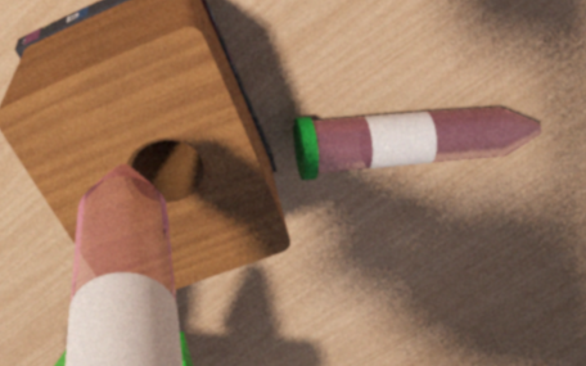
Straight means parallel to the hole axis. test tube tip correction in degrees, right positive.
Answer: 2

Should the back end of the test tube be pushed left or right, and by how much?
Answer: Left, 2°

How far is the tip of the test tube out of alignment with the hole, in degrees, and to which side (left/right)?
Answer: 2 degrees, left

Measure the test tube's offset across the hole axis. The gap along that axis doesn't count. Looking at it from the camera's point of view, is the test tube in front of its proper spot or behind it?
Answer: front

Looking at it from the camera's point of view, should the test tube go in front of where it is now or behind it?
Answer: behind

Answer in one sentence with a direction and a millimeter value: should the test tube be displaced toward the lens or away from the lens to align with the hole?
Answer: It should be displaced 20.2 mm away from the lens.

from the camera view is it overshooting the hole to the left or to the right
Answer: to the left

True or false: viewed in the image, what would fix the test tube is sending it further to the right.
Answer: True
